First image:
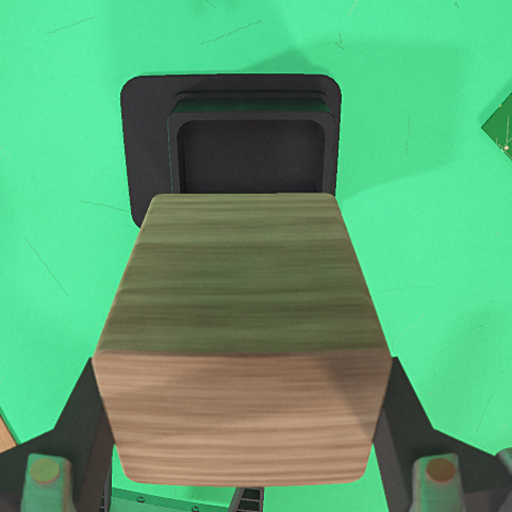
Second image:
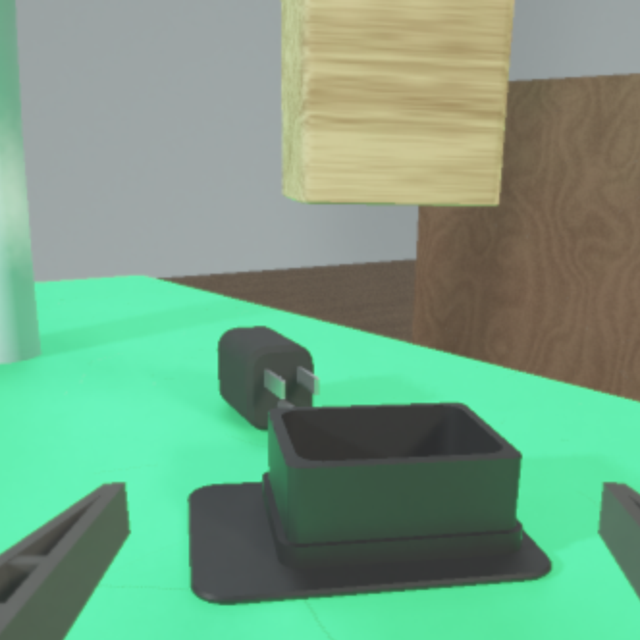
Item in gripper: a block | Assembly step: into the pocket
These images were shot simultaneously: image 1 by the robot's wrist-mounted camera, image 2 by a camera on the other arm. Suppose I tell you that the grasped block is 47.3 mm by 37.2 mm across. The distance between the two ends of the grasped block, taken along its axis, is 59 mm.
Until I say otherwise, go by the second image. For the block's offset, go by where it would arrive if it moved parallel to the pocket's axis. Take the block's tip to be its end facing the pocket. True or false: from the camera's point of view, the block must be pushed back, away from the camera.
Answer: False

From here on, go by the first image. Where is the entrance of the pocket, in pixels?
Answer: (251, 176)

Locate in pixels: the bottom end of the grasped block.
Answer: (244, 256)

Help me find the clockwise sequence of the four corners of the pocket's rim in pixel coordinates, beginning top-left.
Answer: (175, 120), (326, 120), (319, 227), (182, 228)

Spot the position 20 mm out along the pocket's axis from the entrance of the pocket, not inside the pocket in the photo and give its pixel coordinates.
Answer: (251, 199)

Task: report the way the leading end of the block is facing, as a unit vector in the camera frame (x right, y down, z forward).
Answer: [-0.01, -0.41, 0.91]

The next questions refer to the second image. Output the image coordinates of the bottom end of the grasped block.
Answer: (385, 201)

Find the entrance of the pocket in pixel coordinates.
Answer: (387, 430)

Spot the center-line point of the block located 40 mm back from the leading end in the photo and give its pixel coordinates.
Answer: (391, 19)

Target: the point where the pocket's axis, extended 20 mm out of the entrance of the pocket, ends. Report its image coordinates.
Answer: (389, 357)

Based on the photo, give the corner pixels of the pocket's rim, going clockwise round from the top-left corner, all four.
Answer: (278, 410), (456, 404), (510, 452), (299, 462)

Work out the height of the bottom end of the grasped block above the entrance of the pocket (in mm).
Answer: 59.1 mm

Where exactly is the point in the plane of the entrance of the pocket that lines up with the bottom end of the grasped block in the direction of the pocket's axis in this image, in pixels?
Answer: (377, 428)

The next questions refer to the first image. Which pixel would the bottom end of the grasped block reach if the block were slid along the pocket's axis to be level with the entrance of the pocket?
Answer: (244, 172)

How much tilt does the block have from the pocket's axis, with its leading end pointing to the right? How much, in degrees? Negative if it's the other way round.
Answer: 0
